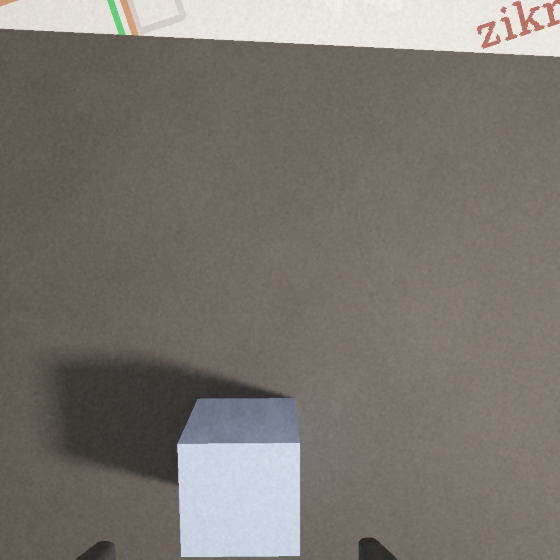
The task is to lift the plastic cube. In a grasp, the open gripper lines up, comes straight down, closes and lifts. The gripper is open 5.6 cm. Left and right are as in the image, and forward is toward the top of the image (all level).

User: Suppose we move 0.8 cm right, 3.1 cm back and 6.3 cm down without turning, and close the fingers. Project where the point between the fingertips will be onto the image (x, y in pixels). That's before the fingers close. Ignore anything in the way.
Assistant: (274, 515)

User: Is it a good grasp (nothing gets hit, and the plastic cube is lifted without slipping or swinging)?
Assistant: No.

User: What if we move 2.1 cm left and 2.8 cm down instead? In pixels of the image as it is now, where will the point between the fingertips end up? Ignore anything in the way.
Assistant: (172, 490)
